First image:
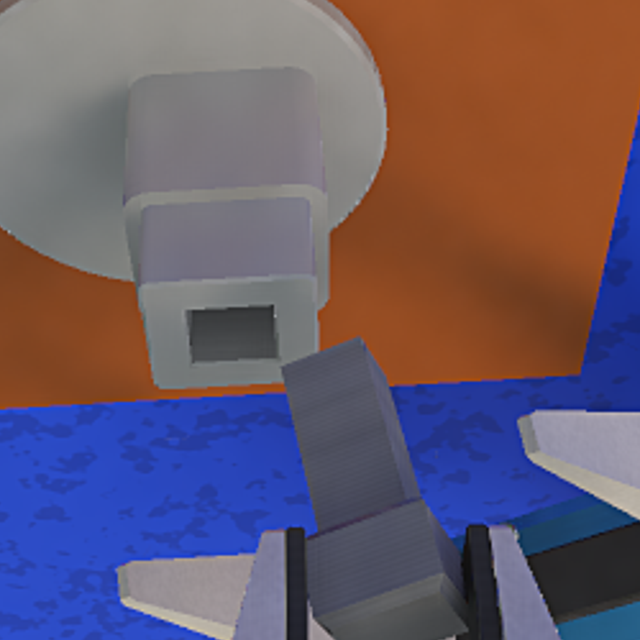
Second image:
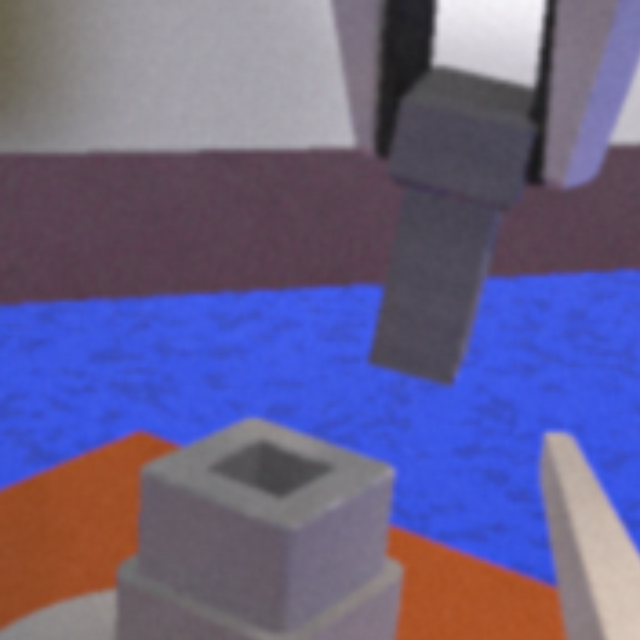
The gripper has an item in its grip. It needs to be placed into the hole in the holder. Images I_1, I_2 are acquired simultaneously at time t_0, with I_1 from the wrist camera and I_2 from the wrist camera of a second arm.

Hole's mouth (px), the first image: (232, 336)
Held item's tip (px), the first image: (334, 372)
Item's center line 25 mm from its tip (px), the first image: (395, 605)
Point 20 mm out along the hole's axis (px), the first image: (237, 494)
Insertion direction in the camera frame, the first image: [-0.05, -0.72, 0.69]
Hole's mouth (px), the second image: (269, 466)
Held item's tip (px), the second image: (417, 358)
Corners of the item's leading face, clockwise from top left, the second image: (386, 331), (466, 353), (451, 387), (366, 364)
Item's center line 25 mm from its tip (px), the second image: (475, 113)
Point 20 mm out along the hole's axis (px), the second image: (284, 276)
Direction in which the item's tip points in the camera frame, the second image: [-0.16, 0.86, 0.48]
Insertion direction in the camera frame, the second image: [-0.07, 0.92, 0.39]
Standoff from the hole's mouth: 12.1 mm
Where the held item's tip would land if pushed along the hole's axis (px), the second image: (404, 470)
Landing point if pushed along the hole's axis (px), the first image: (325, 279)
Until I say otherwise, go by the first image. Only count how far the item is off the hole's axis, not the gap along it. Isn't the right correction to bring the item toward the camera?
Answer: No
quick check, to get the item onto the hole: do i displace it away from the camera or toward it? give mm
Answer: away from the camera, 8.9 mm
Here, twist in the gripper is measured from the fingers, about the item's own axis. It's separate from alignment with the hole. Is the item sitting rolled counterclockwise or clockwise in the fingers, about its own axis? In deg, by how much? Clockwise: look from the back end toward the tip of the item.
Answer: Counterclockwise, 20°
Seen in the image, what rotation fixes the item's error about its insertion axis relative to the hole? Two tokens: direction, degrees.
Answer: clockwise 20
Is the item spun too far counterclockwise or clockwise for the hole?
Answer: Counterclockwise
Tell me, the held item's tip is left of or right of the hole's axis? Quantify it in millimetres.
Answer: Right, 10.5 mm
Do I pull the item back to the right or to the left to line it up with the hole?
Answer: left
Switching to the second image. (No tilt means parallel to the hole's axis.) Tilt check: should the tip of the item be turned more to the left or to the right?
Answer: right
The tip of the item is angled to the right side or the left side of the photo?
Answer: It is angled to the left side.
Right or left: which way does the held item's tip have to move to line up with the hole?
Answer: Left
